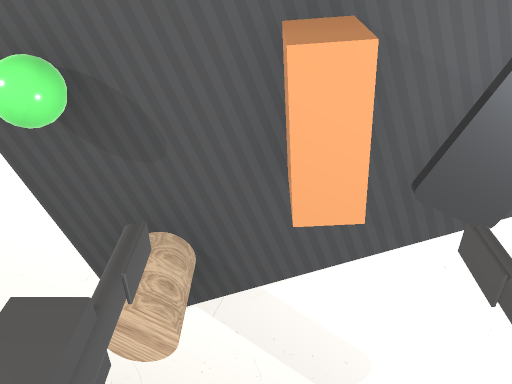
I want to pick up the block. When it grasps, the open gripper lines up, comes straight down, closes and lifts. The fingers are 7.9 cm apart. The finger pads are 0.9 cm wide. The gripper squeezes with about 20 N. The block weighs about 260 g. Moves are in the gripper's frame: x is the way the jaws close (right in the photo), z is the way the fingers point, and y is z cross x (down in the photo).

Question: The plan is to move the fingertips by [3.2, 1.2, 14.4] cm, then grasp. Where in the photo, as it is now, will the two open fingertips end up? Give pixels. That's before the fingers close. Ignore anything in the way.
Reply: [270, 94] and [412, 94]

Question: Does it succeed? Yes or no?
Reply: Yes

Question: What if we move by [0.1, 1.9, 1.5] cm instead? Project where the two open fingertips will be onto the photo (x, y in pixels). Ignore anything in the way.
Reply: [171, 254] and [429, 255]

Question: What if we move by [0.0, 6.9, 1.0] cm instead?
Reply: [183, 370] and [402, 373]

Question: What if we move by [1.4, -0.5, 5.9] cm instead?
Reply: [221, 127] and [438, 126]

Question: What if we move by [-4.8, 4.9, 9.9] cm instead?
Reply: [115, 193] and [267, 193]
